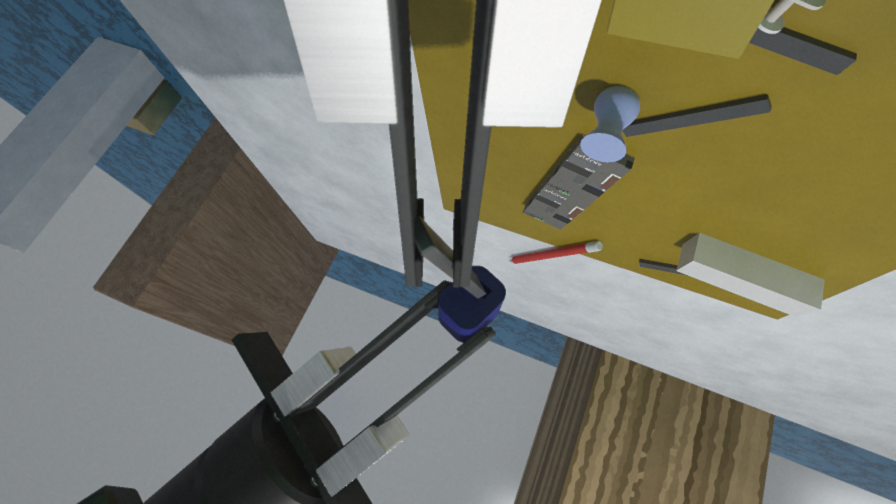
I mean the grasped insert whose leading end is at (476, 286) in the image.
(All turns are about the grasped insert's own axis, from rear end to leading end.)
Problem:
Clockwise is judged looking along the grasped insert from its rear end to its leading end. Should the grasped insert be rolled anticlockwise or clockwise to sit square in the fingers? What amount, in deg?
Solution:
clockwise, 28°
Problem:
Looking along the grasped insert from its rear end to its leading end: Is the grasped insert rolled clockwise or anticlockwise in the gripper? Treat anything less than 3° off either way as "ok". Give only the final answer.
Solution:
anticlockwise
